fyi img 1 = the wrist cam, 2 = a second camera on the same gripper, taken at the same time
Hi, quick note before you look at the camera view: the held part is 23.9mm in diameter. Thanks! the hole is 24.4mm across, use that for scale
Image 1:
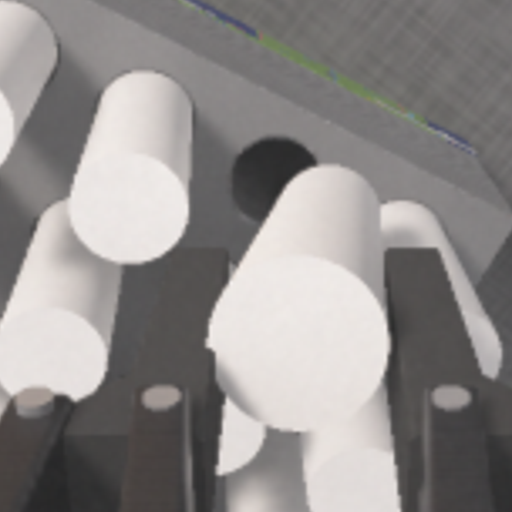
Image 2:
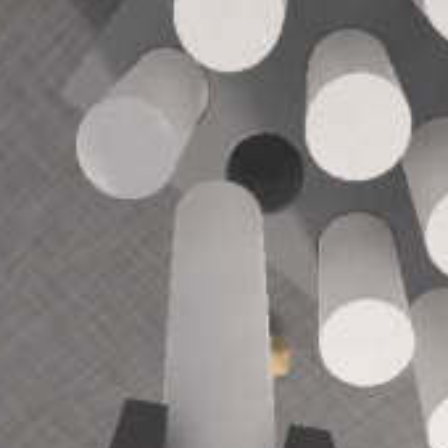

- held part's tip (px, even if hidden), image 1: (329, 215)
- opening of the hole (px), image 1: (276, 183)
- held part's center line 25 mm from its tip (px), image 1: (325, 231)
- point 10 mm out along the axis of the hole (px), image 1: (278, 196)
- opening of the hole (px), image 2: (264, 174)
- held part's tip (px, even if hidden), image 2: (218, 218)

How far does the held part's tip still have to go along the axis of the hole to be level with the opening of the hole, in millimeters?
Hard to tell at this size: probably 26 to 59 mm. A closer look would help.
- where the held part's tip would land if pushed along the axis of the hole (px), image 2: (229, 180)
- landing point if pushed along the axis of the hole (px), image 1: (315, 167)

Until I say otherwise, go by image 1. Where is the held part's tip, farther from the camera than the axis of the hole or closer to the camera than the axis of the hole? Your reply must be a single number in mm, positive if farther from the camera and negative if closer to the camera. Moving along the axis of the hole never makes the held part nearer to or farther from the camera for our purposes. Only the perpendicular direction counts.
-2.0

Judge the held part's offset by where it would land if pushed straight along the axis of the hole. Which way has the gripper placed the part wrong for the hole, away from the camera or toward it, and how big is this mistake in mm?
Toward the camera, 2.0 mm.

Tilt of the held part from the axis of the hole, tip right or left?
right

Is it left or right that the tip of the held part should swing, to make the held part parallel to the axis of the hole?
left

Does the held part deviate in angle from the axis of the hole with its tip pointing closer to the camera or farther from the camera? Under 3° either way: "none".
farther

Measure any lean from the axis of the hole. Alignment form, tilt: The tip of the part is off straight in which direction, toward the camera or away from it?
The tip is off straight by 13° away from the camera.

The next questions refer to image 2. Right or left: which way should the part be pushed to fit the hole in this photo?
It should be pushed to the right.

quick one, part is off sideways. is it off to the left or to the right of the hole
to the left
